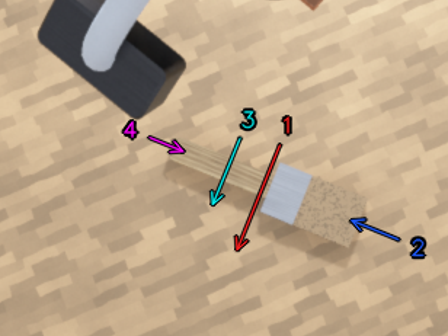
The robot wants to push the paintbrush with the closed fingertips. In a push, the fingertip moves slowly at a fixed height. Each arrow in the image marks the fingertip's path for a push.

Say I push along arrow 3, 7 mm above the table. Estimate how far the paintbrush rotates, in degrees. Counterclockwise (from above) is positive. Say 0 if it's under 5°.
35

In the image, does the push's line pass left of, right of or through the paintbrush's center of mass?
Left of it

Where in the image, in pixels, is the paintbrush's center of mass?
[277, 190]

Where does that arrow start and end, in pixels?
From [240, 138] to [212, 204]
